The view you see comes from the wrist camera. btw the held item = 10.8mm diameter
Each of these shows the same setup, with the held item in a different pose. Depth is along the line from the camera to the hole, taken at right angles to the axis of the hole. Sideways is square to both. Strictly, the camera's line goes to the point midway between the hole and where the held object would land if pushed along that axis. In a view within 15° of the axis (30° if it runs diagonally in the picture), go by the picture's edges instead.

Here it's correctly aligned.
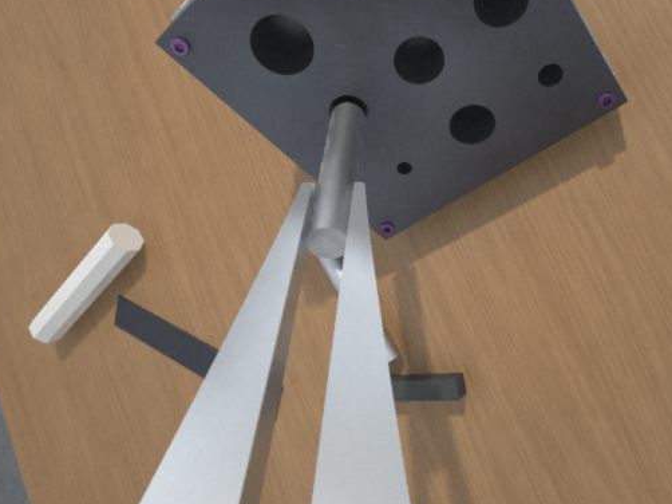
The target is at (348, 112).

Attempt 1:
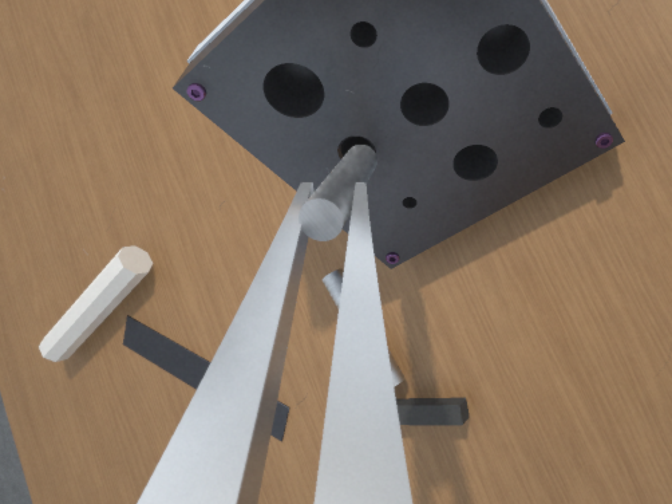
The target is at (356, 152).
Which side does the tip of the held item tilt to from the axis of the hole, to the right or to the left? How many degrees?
Right, 8°
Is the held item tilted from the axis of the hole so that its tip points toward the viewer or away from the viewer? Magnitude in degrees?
Away, 21°

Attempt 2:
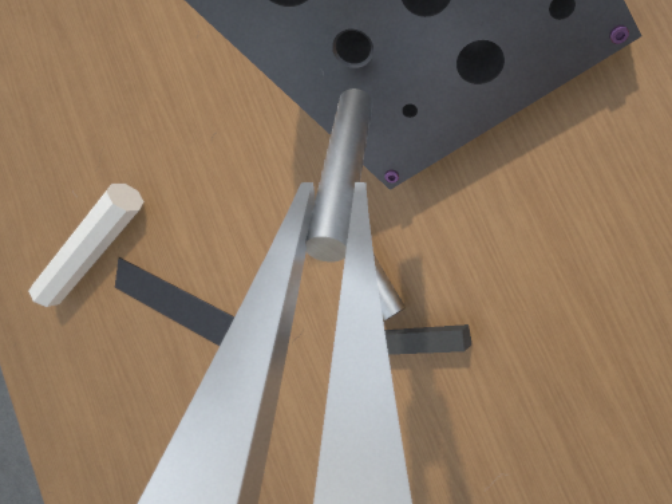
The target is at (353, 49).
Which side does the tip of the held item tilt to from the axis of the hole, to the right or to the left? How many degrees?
Right, 2°
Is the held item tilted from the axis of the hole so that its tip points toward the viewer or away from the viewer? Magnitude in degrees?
Toward, 7°

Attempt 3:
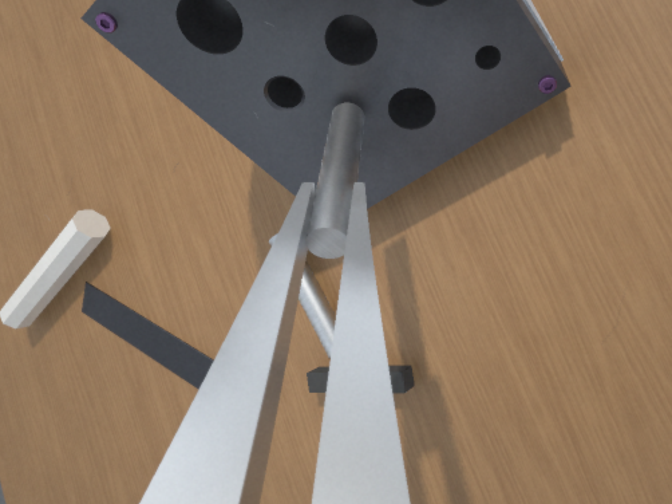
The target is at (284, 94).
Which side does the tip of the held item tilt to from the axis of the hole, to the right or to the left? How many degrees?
Left, 1°

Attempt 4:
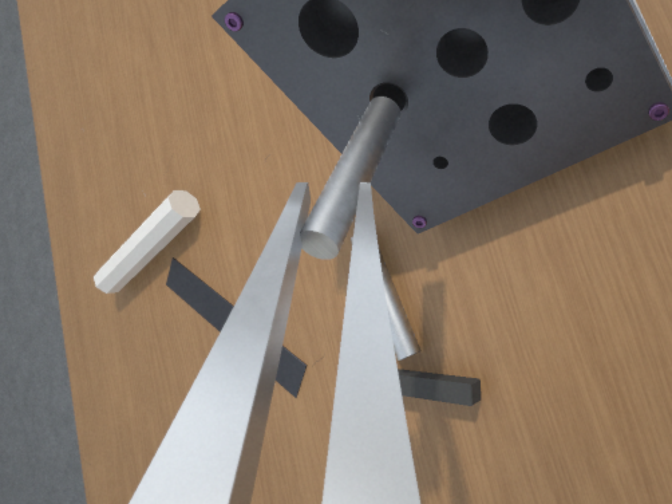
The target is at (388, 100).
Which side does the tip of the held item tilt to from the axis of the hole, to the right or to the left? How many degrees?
Right, 3°
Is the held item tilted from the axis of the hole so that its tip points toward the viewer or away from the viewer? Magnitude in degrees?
Toward, 6°

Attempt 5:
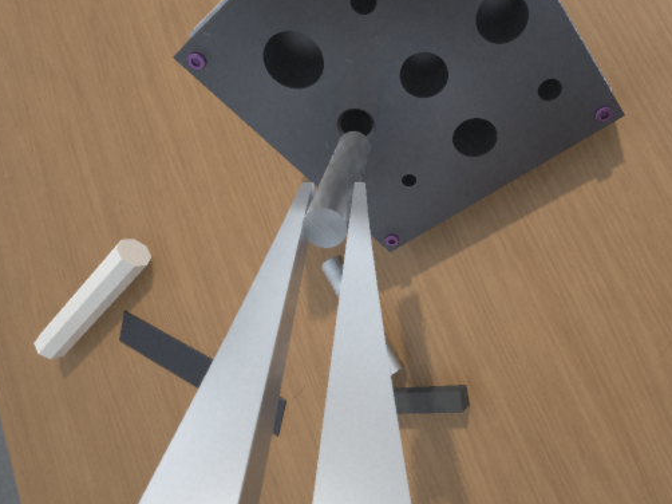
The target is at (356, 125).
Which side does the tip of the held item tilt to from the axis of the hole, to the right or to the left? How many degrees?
Right, 4°
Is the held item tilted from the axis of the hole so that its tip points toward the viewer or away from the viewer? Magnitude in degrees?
Away, 12°

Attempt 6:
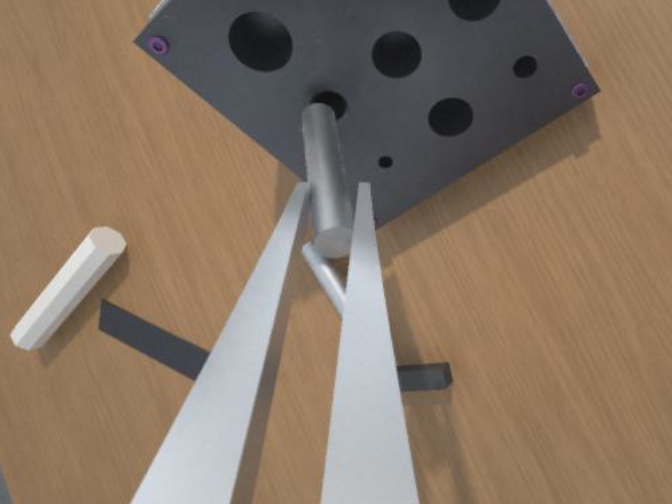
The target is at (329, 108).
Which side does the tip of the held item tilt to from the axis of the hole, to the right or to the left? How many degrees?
Left, 9°

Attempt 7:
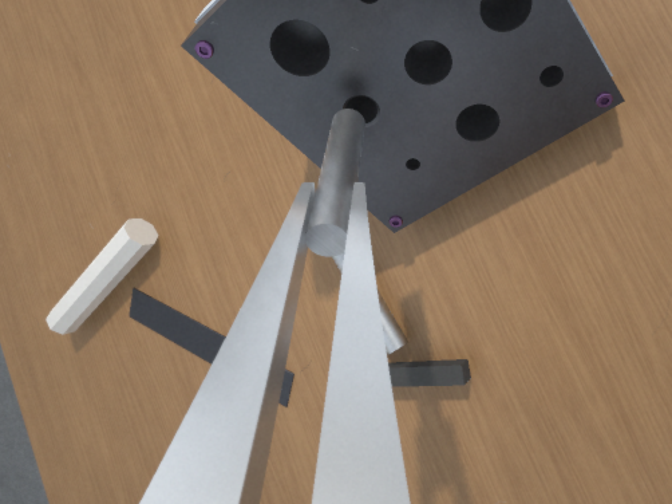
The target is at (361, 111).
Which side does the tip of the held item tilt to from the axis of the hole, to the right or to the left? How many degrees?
Right, 1°
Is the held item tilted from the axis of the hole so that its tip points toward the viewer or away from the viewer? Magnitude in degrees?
Away, 3°
